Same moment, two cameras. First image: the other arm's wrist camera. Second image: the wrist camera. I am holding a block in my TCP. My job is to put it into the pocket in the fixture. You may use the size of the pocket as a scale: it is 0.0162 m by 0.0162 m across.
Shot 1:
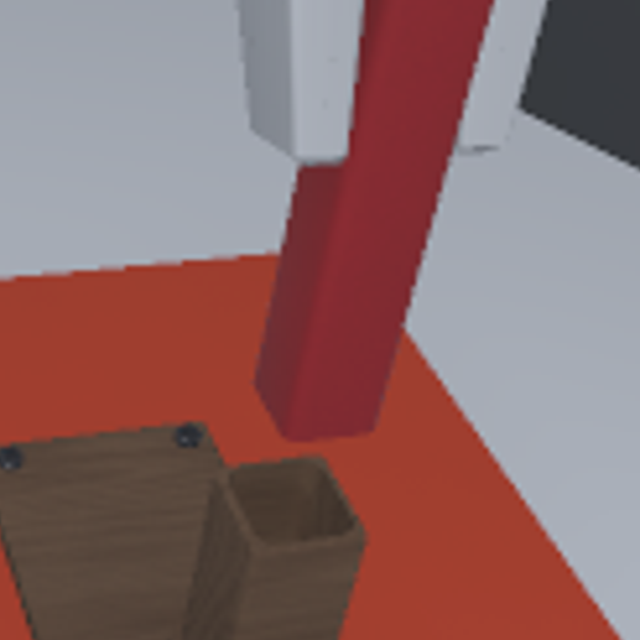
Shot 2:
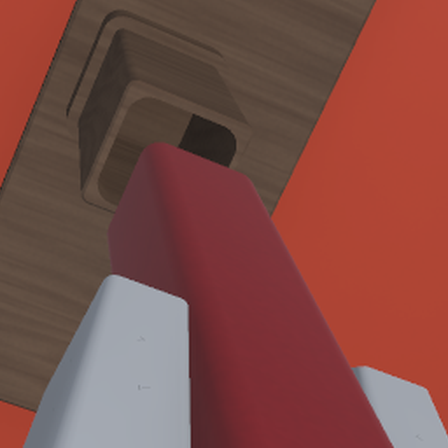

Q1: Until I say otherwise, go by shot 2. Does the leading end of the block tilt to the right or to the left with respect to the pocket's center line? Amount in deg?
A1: 0 degrees

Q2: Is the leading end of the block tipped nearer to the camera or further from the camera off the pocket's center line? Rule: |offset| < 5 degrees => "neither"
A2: neither
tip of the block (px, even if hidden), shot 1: [313, 405]
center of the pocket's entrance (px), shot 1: [289, 501]
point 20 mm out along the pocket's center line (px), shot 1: [313, 402]
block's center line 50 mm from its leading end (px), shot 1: [384, 111]
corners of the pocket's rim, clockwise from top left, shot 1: [222, 470], [318, 458], [360, 532], [259, 546]
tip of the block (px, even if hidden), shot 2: [180, 211]
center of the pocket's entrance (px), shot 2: [167, 165]
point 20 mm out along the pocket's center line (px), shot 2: [181, 213]
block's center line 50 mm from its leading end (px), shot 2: [243, 415]
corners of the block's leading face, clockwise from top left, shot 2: [150, 139], [255, 181], [208, 280], [104, 242]
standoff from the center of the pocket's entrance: 19.4 mm
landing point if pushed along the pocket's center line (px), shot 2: [166, 165]
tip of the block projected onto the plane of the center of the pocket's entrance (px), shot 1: [290, 501]
